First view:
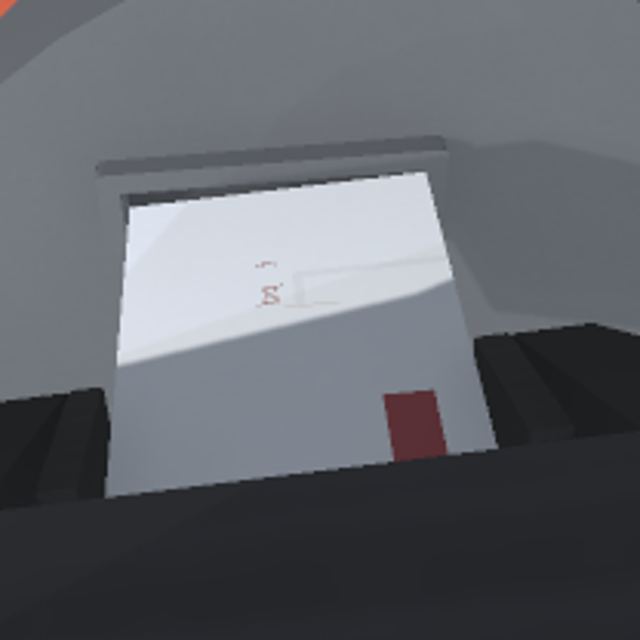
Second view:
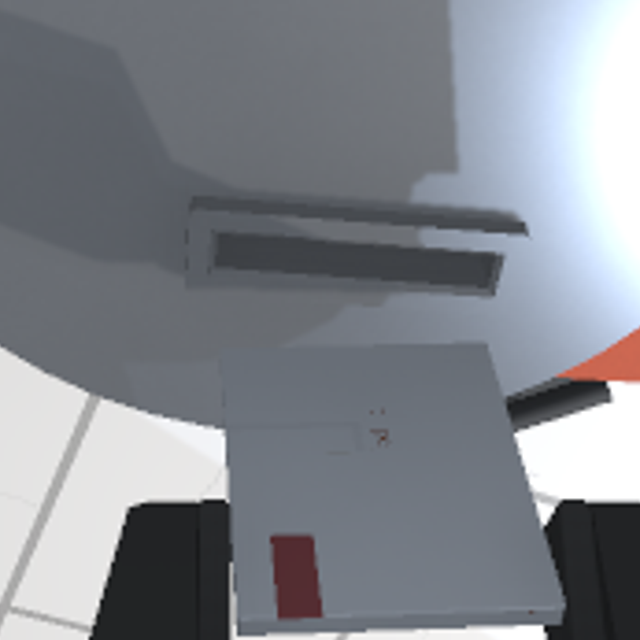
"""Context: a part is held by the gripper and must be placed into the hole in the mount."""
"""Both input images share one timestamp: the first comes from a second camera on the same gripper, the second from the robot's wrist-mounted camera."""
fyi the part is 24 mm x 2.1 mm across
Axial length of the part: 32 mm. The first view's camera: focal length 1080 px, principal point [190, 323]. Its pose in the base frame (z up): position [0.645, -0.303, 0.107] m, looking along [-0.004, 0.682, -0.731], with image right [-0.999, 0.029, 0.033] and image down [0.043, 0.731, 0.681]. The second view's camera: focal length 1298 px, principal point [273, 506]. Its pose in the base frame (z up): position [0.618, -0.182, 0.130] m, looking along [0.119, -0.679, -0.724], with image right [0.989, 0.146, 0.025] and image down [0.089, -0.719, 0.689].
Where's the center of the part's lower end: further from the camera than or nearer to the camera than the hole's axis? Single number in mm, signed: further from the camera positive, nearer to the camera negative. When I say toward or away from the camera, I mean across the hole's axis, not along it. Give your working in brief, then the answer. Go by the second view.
The second view: leading end at [353, 353], hole at [356, 264]
The first view: leading end at [276, 199], hole at [272, 204]
Let g be the gap along the axis, d the offset away from the second view's camera, and s the offset to the right in the second view
s ≈ -1.2 mm
In the second view it looks 7.8 mm out along the axis: 0.55 g + 0.84 d + 0.01 s = 7.8
In the first view it looks -0.4 mm out along the axis: 0.6 g - 0.79 d + 0.12 s = -0.4
Solving: g = 6.3 mm, d = 5.1 mm
Final answer: 5.1
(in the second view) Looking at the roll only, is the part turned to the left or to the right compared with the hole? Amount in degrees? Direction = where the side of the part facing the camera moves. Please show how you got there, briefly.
Across its leading end, its midline runs from [220, 356] to [484, 350]
Matched to the hole, that would run from [220, 347] to [482, 359]
So it's rolled about 5° to the left
Final answer: left, 5°
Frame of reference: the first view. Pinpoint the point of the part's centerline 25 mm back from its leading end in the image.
[295, 428]
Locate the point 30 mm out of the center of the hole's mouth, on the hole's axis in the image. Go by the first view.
[310, 465]
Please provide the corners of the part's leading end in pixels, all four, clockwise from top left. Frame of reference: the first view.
[130, 206], [425, 170], [425, 191], [134, 226]
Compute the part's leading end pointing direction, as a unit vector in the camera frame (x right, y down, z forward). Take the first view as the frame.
[0.01, -0.68, 0.73]
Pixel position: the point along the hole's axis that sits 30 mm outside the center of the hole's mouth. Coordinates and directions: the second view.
[384, 488]
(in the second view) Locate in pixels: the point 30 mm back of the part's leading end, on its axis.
[398, 602]
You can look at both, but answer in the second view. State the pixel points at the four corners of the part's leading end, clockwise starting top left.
[220, 347], [486, 341], [483, 359], [220, 365]
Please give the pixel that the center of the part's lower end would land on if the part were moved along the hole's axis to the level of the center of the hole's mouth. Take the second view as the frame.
[348, 312]
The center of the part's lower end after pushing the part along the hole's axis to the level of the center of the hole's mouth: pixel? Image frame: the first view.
[270, 155]
